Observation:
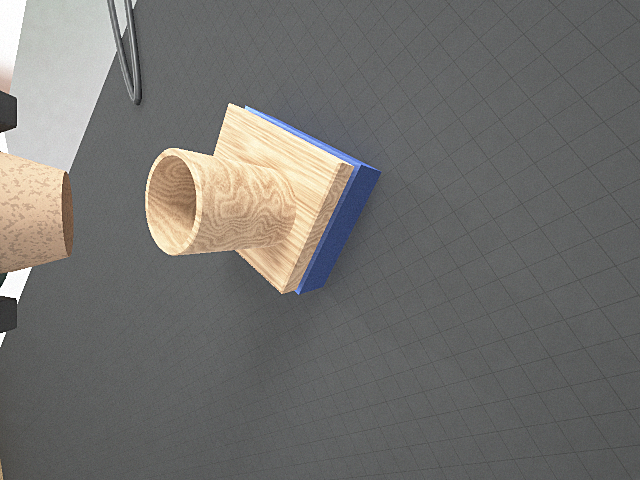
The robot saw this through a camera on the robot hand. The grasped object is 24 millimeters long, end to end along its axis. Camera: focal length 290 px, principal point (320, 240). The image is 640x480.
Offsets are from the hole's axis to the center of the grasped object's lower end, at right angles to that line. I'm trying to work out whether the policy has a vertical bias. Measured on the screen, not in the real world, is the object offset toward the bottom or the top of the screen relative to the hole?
Bottom
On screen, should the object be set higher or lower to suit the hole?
higher
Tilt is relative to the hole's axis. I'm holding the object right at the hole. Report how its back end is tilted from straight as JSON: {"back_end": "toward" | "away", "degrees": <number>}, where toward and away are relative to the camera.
{"back_end": "away", "degrees": 20}
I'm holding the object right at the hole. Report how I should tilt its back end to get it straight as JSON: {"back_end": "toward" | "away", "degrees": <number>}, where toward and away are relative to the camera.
{"back_end": "toward", "degrees": 20}
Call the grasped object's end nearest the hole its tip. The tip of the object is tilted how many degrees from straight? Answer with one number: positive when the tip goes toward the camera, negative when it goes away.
+20°
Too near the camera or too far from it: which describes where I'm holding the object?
Too far from it.
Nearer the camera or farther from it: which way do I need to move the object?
Nearer the camera.
